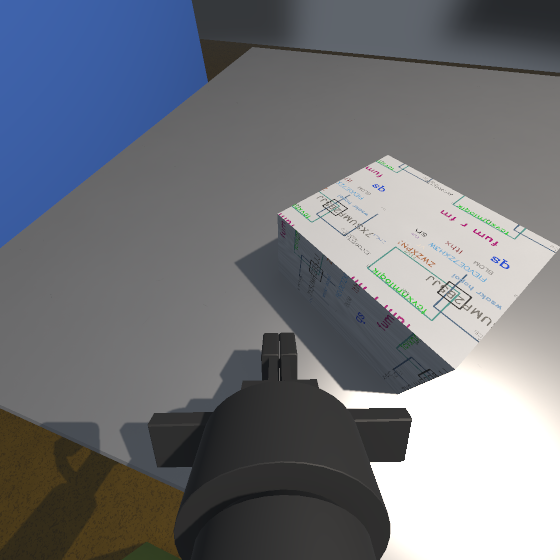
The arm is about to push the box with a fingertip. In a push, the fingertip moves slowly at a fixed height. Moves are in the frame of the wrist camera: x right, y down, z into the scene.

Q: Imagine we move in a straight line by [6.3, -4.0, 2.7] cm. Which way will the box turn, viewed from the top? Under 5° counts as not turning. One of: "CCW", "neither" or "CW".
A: neither

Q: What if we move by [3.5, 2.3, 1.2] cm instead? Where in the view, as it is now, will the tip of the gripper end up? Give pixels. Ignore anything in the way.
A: [331, 375]

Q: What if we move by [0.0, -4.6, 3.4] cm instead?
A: [279, 274]
